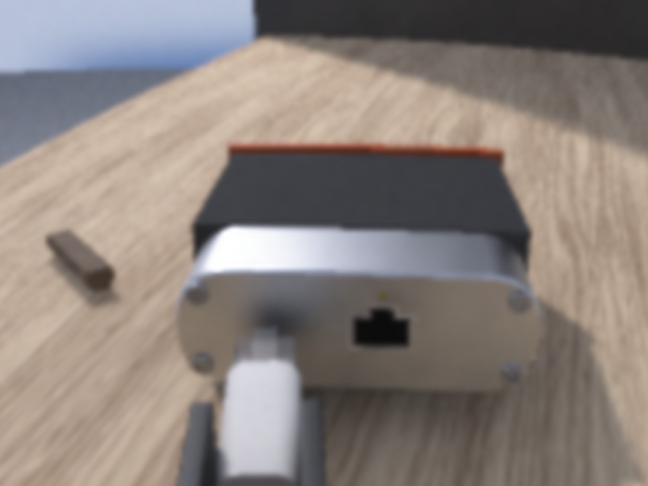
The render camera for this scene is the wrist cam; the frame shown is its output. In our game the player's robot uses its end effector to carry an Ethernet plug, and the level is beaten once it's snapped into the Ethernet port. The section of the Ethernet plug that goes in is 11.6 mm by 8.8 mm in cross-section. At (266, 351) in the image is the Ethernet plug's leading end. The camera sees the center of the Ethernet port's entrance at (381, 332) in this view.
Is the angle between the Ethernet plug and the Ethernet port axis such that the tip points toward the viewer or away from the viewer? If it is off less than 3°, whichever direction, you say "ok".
ok
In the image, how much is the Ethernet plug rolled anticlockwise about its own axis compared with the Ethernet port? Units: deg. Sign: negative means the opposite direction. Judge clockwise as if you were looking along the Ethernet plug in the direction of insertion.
+1
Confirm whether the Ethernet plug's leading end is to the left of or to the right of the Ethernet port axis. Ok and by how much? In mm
left, 23.2 mm
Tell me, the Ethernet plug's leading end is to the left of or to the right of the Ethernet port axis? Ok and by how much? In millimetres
left, 23.2 mm
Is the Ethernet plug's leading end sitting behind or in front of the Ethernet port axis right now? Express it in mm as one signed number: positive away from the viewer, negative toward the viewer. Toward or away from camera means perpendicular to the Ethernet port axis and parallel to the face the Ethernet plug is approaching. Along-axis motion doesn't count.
+4.6
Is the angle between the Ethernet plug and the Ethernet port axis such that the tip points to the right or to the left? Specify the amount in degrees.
left, 5°
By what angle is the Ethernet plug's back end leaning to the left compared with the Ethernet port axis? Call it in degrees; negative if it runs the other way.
-5
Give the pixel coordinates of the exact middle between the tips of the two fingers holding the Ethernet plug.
(260, 456)
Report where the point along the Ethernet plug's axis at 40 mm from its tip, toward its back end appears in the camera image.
(259, 466)
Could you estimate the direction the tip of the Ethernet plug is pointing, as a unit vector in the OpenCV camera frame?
[0.01, -0.48, 0.88]
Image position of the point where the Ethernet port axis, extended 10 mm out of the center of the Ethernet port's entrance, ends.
(381, 355)
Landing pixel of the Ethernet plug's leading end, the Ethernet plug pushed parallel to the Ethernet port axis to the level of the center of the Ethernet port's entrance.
(269, 337)
